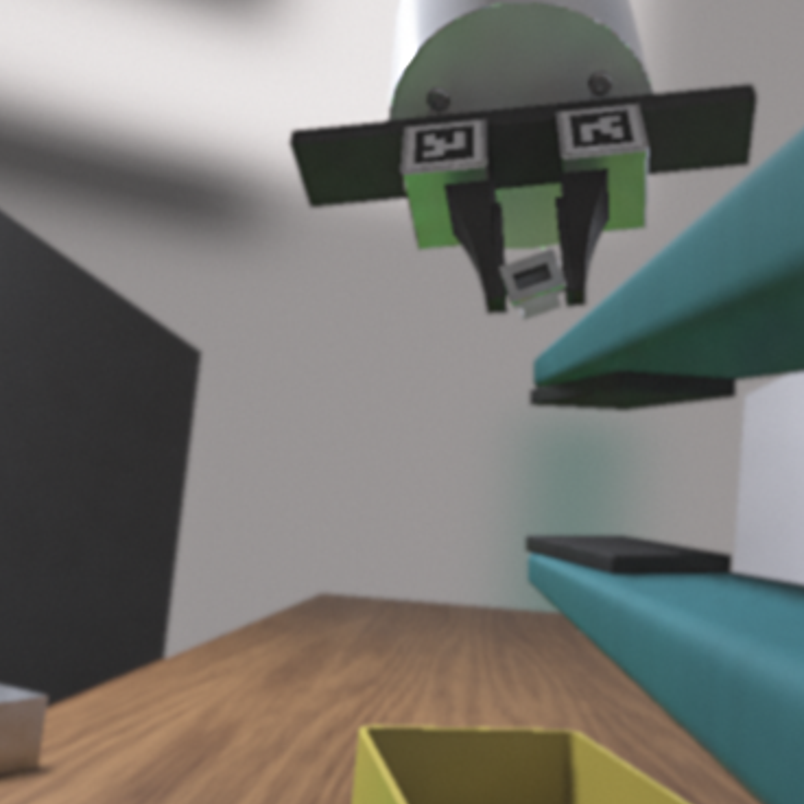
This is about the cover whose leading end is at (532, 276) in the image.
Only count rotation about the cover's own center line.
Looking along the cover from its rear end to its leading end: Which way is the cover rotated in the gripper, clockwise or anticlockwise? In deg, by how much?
Clockwise, 13.7°
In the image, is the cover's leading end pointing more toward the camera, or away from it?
Toward
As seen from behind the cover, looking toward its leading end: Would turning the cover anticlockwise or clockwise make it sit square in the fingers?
Anticlockwise
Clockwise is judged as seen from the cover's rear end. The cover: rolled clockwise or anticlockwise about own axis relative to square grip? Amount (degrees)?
Clockwise, 13.7°
